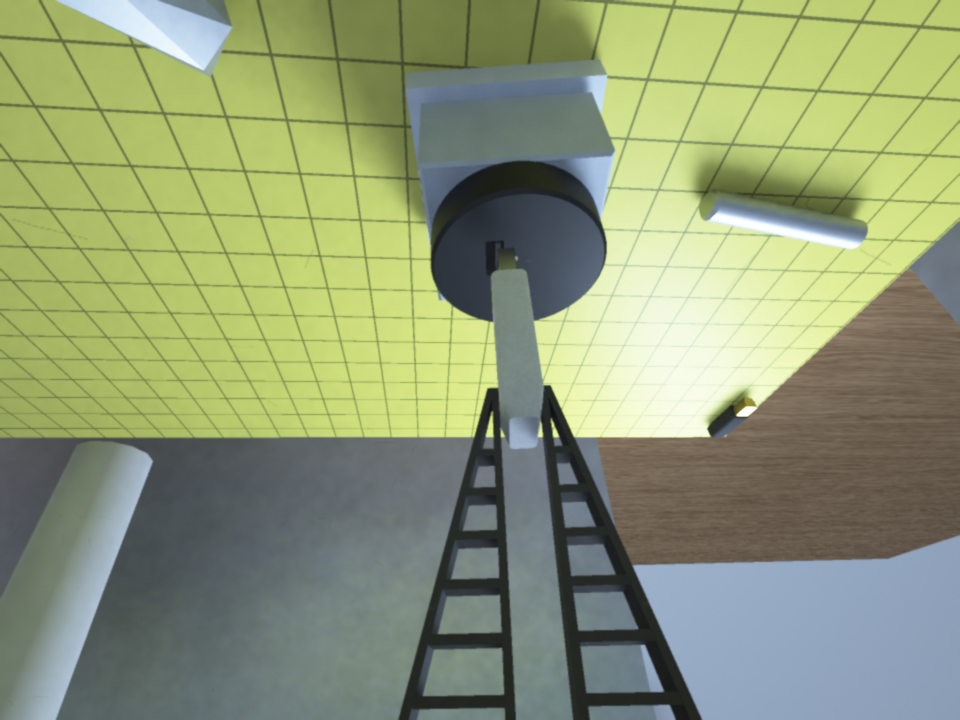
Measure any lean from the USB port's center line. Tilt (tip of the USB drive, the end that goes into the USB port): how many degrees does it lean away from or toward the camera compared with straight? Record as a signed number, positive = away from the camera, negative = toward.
4°
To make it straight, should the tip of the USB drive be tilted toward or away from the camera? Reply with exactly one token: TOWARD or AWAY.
TOWARD
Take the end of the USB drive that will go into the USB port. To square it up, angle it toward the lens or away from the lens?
Toward the lens
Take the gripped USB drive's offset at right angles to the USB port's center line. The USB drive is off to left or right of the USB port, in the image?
Right
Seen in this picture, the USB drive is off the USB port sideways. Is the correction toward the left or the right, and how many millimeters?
Toward the left, 2.7 mm
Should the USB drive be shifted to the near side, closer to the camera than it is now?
No
